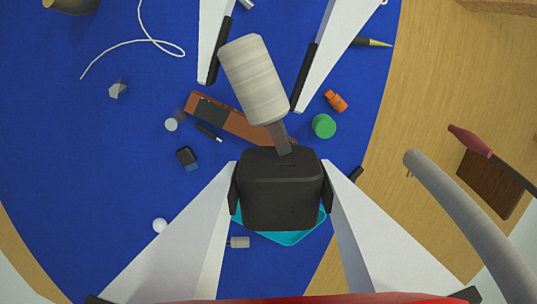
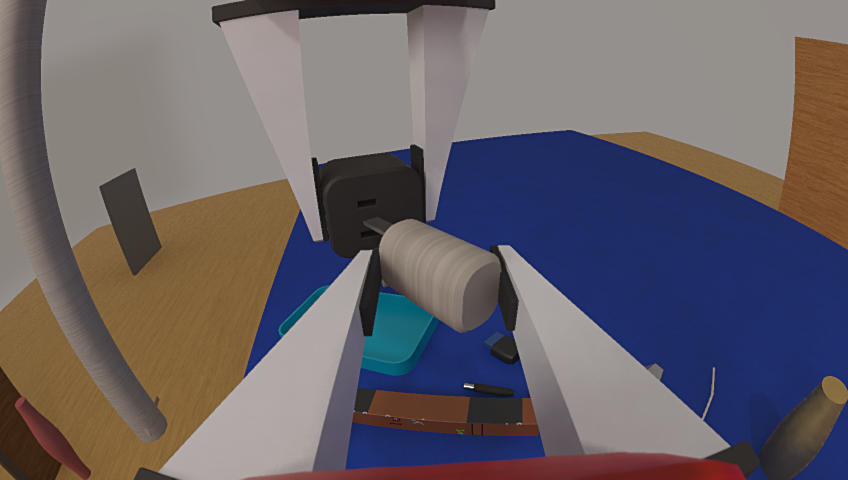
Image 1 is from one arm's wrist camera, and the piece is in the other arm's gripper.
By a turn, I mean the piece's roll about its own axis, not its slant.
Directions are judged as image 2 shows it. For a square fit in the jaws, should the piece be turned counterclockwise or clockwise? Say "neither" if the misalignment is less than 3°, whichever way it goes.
neither
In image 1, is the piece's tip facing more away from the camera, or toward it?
Away
